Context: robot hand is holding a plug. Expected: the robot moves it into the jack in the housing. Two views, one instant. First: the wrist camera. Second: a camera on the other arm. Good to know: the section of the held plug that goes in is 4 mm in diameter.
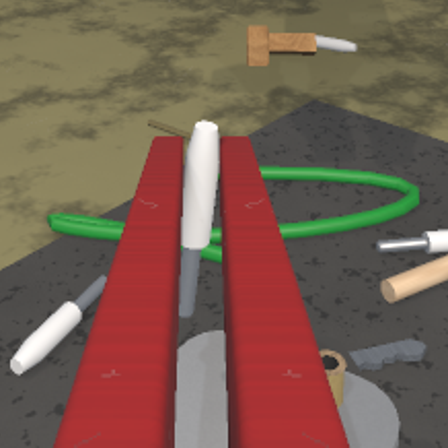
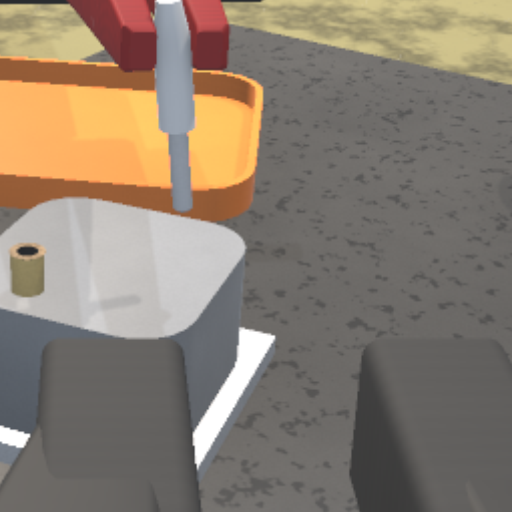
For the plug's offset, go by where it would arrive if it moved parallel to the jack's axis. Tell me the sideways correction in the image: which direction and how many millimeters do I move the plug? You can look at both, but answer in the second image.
Left, 31.3 mm

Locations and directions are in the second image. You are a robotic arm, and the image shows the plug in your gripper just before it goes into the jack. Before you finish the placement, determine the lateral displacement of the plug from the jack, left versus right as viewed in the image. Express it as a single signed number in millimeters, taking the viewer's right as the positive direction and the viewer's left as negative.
+31.3 mm

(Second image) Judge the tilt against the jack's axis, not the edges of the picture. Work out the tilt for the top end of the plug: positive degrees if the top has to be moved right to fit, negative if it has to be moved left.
+6°

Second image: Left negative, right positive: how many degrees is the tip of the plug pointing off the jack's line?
6°
